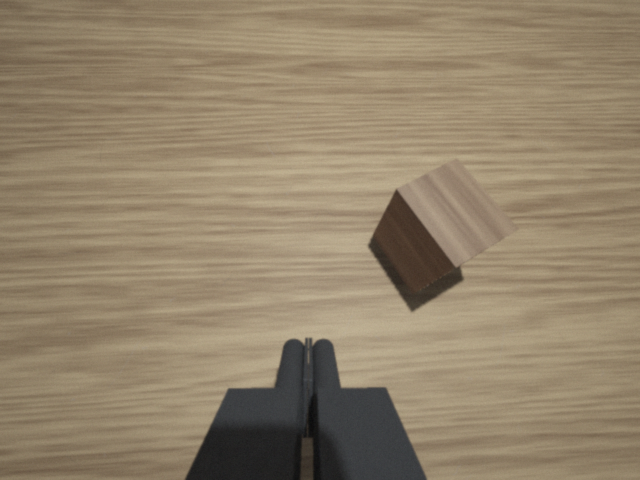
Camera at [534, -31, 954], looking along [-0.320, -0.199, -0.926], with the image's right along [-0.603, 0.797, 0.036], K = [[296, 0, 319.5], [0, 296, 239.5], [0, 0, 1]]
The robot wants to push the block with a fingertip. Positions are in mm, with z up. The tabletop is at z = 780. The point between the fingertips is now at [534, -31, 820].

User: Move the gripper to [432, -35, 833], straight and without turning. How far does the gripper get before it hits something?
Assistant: About 67 mm

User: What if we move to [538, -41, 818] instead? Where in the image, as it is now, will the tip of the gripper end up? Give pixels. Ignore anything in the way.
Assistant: [285, 352]

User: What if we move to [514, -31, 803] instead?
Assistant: [333, 324]

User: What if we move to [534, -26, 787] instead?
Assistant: [315, 365]

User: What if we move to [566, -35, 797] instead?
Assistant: [260, 413]

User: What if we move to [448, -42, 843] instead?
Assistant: [407, 177]
